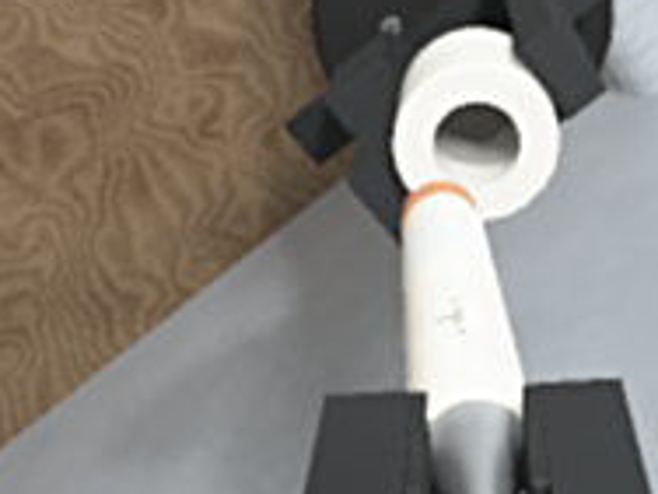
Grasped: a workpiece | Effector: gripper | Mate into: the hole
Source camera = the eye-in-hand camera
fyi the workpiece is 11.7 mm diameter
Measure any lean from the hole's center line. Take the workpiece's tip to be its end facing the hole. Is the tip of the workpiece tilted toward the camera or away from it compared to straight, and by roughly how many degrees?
Away from the camera, 6°
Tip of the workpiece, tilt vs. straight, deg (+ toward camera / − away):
-6°
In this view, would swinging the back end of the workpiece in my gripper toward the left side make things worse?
No
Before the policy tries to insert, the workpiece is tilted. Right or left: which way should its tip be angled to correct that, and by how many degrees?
Right, 3 degrees
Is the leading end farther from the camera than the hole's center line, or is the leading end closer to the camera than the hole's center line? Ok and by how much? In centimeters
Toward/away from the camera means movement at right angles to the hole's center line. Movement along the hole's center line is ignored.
0.41 cm farther
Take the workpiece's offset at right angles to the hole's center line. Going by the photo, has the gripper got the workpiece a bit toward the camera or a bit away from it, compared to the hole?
A bit away from the camera, 4.1 mm.
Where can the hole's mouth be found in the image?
(476, 144)
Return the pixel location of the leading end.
(439, 216)
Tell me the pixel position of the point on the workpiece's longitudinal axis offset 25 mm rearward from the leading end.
(446, 263)
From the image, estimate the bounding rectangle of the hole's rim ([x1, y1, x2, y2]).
[431, 100, 521, 187]
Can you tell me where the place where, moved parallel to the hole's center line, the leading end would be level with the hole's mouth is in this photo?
(442, 167)
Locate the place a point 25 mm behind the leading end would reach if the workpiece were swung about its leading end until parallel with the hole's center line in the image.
(436, 283)
